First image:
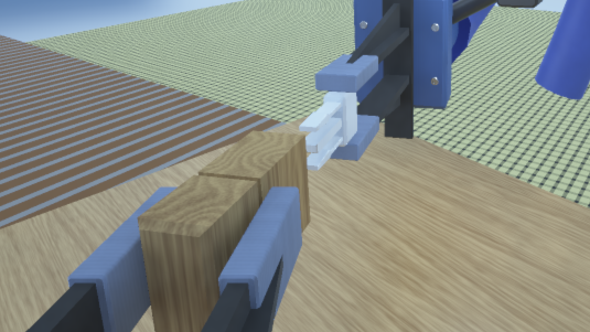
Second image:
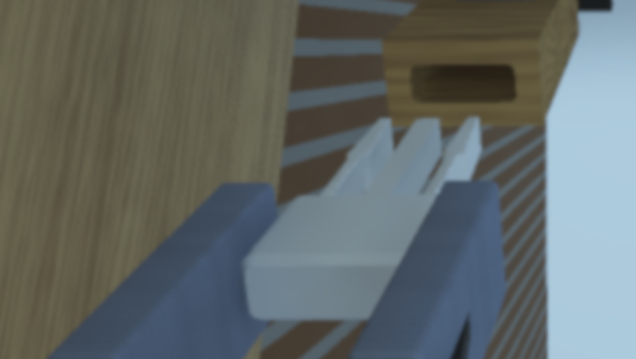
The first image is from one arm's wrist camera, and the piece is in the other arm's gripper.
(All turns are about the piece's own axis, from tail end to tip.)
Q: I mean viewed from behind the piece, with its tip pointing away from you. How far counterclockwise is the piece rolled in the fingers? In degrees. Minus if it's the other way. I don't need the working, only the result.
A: 0
